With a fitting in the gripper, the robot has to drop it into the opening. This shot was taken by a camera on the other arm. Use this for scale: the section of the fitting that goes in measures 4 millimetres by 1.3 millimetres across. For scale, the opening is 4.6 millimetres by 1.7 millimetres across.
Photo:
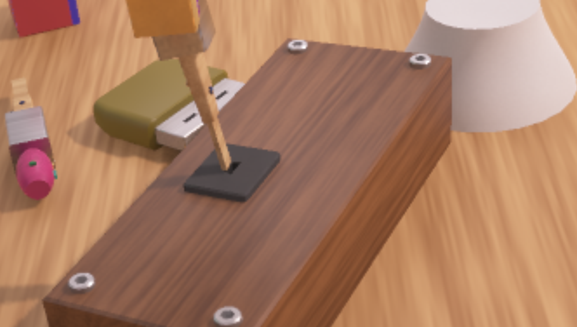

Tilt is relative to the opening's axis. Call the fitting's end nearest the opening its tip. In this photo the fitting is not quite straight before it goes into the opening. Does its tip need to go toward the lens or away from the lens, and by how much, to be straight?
Away from the lens, 5°
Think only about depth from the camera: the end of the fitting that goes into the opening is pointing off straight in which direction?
Toward the camera
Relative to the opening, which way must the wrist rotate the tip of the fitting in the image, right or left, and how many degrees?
Left, 9 degrees
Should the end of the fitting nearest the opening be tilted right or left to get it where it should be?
left
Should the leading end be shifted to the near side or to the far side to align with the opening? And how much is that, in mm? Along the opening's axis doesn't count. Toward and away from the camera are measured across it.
0 mm
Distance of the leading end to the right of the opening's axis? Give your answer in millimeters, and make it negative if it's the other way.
-1
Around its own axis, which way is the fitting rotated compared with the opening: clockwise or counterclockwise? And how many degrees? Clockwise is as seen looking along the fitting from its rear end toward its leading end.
Hard to tell from this view: probably between 9 deg counterclockwise and 48 deg counterclockwise. I'd look again from closer, or from another side.
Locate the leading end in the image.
[226, 165]
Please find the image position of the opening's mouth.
[231, 167]
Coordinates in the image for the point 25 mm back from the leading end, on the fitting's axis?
[190, 53]
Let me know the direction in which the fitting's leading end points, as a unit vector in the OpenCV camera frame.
[0.30, 0.81, 0.50]
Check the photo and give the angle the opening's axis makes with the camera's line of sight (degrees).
58 deg
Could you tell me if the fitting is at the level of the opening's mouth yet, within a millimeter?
Yes
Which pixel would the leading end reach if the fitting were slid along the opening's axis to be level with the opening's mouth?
[226, 167]
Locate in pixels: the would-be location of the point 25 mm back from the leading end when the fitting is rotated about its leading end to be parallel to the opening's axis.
[212, 54]
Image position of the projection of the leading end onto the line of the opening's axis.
[231, 165]
